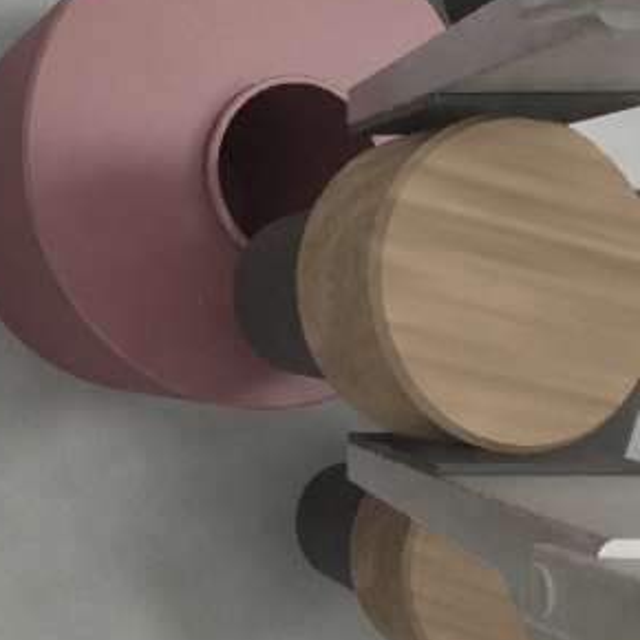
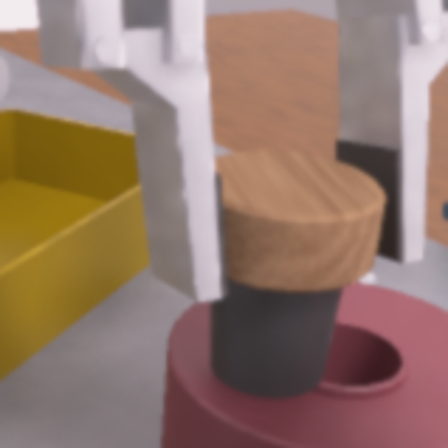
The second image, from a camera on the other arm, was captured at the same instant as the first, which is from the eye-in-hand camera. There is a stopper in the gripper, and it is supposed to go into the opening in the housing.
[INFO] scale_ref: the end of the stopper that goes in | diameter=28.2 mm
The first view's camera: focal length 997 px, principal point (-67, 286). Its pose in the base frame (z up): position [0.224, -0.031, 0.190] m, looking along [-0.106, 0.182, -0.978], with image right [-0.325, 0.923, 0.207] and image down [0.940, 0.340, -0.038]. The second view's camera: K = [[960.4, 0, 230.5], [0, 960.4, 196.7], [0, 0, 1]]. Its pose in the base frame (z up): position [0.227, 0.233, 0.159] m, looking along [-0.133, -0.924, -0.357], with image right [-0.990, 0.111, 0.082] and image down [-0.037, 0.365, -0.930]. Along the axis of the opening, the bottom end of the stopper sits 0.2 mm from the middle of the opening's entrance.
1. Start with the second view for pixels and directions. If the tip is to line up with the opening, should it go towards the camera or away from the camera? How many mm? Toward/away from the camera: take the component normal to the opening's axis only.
away, 11.2 mm
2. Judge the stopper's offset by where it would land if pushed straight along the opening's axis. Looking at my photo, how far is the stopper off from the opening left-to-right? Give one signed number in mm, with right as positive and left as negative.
-15.9 mm
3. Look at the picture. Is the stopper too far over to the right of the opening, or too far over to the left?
left
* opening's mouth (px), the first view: (300, 171)
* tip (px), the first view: (305, 294)
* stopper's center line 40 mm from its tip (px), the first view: (501, 282)
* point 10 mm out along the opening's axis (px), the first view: (338, 161)
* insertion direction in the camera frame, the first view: [-0.21, 0.04, 0.98]
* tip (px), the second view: (266, 366)
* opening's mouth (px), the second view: (340, 352)
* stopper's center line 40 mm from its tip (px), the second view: (286, 197)
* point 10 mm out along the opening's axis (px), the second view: (345, 313)
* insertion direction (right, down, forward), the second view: [-0.08, 0.93, 0.36]
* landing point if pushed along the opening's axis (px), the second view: (266, 367)
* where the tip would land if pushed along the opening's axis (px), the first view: (304, 294)
